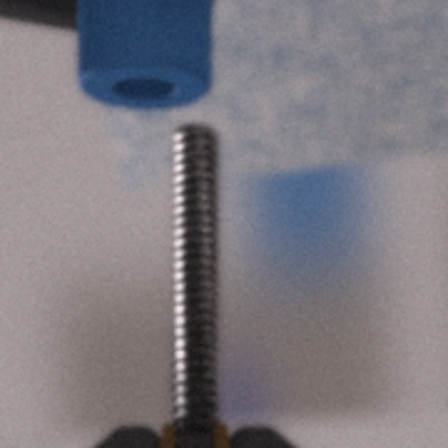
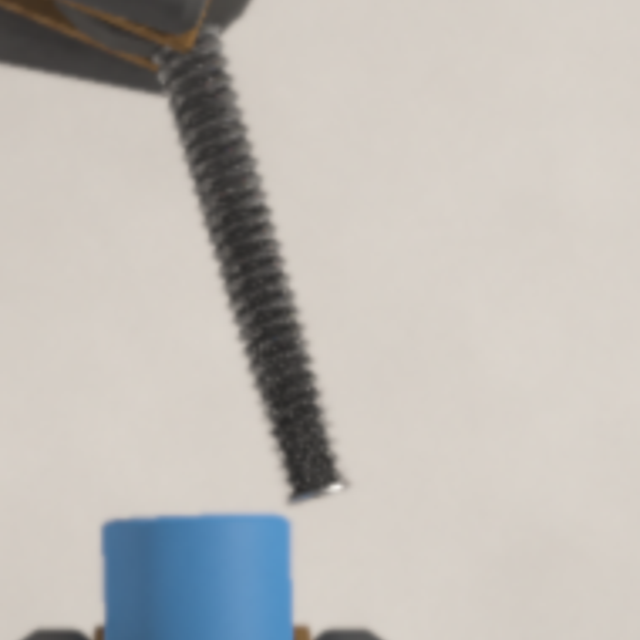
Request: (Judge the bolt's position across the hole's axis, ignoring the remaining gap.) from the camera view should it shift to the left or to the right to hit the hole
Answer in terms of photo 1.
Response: to the left
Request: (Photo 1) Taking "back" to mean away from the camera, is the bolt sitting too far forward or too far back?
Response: too far back
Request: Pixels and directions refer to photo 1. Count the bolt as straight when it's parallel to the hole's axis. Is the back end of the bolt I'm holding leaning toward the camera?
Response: Yes.
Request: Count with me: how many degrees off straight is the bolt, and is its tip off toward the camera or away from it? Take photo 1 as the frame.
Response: 15 degrees, away from the camera.
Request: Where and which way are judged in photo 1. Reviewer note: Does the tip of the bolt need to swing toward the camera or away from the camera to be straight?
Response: The tip needs to swing 15° toward the camera.
